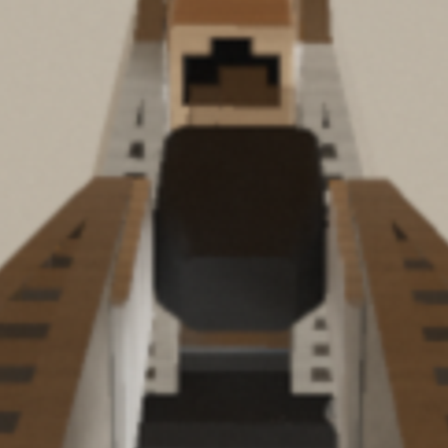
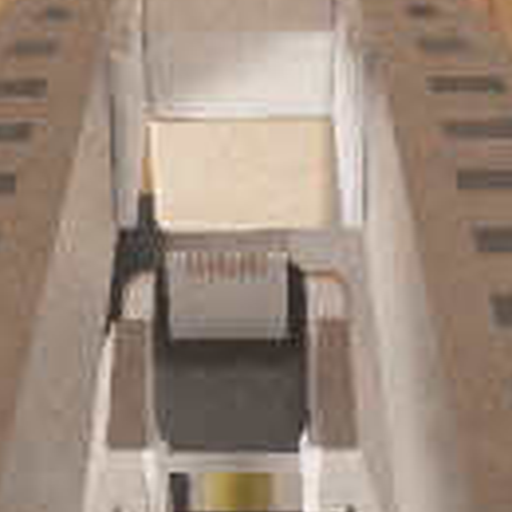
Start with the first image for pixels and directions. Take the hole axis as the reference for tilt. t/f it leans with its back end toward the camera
false
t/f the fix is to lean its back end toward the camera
true
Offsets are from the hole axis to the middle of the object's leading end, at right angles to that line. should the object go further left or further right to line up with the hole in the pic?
further left
